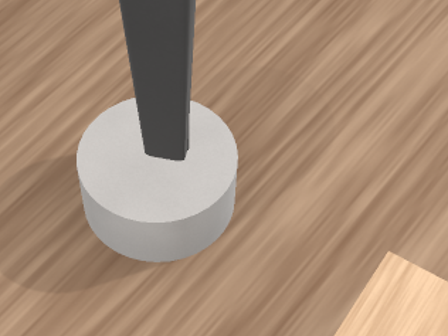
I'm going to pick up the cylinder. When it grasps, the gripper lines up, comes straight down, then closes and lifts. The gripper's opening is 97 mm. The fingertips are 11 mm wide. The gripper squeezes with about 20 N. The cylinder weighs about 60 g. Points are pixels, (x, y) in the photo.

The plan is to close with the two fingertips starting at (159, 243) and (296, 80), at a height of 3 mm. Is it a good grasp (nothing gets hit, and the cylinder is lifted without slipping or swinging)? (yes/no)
no
